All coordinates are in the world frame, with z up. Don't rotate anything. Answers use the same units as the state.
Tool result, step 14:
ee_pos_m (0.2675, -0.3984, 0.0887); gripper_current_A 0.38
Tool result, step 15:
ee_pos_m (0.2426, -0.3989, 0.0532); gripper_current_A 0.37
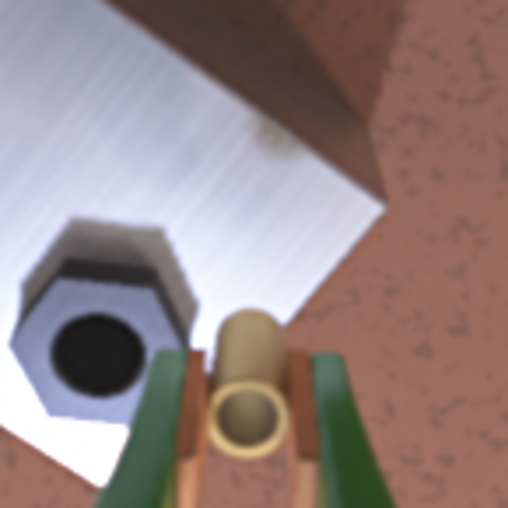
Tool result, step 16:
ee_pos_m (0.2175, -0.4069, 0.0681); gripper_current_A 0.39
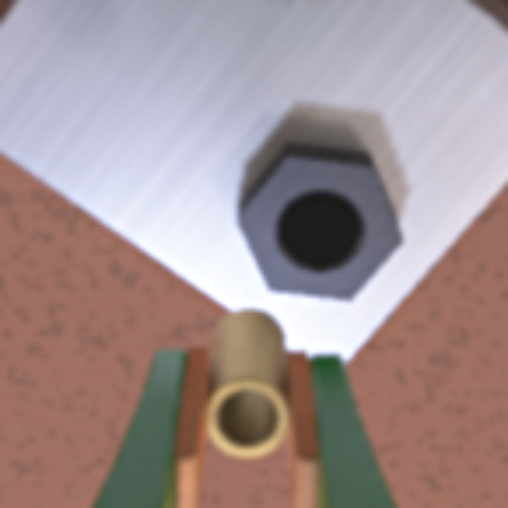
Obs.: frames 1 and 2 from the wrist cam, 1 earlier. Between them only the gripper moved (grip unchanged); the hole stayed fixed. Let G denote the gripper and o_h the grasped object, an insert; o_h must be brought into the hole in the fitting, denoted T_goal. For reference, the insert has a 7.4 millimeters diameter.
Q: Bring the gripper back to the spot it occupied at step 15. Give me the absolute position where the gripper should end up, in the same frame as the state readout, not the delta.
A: (0.2426, -0.3989, 0.0532)

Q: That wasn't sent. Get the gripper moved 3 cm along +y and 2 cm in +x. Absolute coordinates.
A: (0.2375, -0.3769, 0.0681)
